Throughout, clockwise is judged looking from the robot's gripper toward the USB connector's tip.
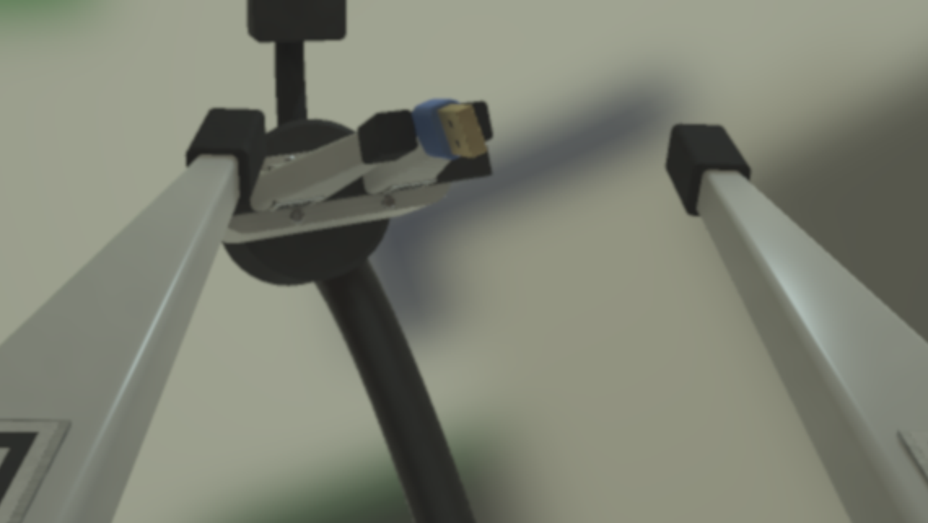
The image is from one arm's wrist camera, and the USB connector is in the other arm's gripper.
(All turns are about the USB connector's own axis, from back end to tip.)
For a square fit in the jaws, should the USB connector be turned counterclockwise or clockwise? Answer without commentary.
counterclockwise
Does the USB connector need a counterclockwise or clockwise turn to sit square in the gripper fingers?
counterclockwise
